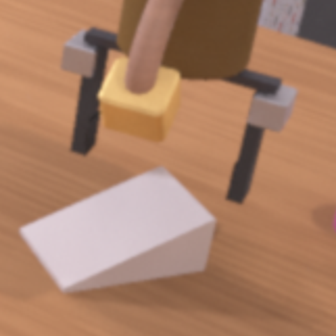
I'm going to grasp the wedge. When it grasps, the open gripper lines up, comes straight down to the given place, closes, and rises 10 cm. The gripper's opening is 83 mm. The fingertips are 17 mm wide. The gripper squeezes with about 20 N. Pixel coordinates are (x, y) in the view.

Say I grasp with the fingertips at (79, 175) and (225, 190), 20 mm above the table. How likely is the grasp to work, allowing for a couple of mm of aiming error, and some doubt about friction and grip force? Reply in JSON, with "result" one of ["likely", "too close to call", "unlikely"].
{"result": "unlikely"}
